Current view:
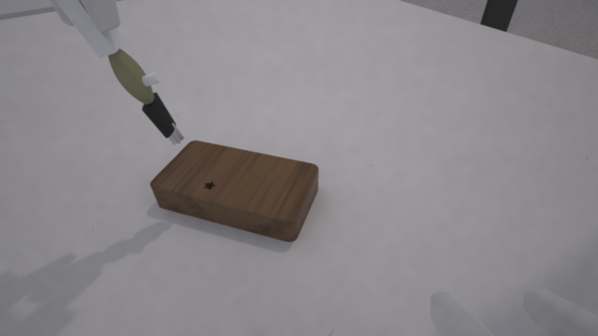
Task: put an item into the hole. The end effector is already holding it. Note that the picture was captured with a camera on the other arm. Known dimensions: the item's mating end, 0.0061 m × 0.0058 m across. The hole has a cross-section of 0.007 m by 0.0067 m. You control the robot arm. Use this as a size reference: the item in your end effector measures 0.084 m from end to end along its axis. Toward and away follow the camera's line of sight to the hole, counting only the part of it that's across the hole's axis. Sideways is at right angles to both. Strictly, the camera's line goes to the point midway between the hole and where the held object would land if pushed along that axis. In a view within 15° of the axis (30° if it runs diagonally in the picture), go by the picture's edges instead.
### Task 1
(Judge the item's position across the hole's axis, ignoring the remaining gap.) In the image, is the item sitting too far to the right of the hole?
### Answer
No
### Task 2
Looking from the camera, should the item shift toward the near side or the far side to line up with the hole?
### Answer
Near side
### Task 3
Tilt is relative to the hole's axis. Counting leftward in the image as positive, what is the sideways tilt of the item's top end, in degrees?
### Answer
16°
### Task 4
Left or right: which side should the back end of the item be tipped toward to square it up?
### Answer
Right
